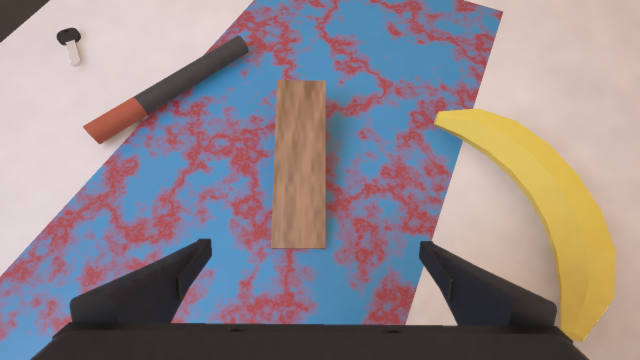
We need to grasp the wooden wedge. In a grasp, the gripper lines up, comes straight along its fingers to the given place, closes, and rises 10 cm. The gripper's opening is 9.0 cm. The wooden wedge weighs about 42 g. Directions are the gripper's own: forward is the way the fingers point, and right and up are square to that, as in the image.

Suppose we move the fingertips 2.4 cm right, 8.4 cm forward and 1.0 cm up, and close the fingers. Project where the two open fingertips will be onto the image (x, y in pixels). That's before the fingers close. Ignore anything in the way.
(286, 182) and (416, 183)

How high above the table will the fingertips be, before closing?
0.8 cm

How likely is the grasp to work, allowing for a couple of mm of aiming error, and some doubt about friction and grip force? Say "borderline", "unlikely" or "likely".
unlikely

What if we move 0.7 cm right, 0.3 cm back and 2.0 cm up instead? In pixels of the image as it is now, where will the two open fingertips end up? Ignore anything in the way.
(224, 204) and (443, 207)

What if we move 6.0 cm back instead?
(131, 352) and (495, 355)

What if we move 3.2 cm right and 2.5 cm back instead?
(278, 278) and (530, 281)

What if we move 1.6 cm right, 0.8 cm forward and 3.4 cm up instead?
(249, 168) and (455, 170)
